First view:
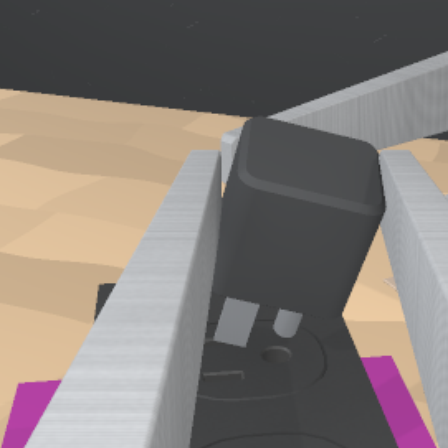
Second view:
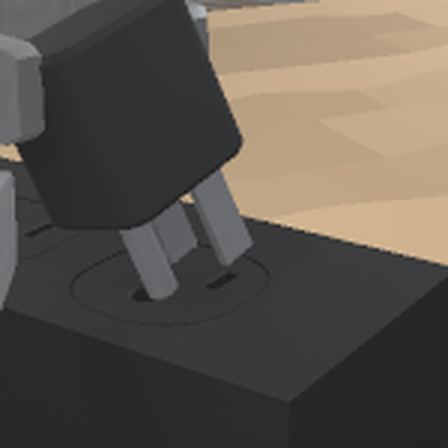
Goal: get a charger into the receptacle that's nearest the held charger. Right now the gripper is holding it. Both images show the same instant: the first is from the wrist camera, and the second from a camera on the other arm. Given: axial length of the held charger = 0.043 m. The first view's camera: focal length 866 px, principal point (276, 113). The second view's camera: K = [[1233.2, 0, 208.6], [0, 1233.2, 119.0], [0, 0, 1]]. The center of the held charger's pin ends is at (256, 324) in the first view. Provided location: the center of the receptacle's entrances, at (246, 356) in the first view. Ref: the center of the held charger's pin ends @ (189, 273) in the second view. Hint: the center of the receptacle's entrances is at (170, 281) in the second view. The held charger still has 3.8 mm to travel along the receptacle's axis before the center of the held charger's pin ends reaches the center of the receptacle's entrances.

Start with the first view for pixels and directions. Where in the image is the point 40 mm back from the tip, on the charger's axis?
(310, 170)

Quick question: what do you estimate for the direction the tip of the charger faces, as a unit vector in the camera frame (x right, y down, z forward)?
[-0.26, 0.82, 0.51]

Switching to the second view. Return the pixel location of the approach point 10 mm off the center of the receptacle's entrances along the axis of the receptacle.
(169, 223)

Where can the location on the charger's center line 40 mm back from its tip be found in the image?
(85, 42)

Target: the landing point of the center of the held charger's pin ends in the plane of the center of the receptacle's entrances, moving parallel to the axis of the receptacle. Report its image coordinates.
(189, 295)

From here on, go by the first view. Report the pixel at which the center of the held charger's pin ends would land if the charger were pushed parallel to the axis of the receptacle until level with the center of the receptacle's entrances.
(256, 340)

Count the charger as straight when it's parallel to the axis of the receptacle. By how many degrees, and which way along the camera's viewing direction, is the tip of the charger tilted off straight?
16.8° away from the camera

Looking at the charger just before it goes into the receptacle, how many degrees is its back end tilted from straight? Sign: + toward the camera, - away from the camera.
+16.8°

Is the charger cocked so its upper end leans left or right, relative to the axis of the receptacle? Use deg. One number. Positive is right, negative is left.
14.3

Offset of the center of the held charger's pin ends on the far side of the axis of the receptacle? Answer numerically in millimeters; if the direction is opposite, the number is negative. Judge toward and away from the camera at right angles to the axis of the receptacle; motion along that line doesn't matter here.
6

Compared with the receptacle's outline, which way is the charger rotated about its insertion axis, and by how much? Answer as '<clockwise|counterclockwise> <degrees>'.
clockwise 7.7

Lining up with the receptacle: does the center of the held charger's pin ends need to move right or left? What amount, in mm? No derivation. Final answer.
left, 2 mm

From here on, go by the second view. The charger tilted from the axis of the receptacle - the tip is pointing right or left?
right

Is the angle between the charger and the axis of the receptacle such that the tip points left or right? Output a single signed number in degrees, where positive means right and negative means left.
21.9
